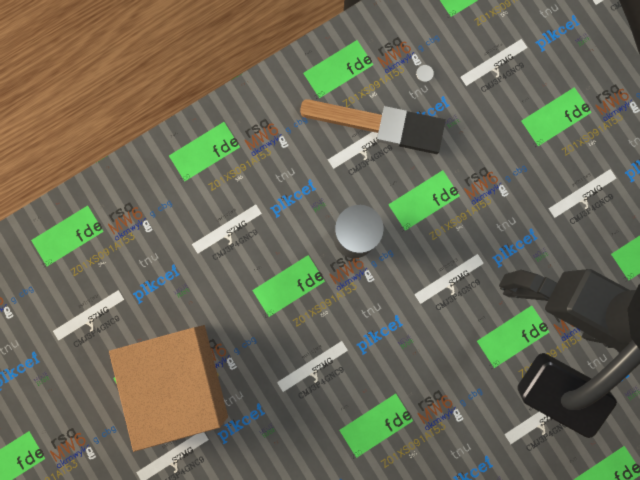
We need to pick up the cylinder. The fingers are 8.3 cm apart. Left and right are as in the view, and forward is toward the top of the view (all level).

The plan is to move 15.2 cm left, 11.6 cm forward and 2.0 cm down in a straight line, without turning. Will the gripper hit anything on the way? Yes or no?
No
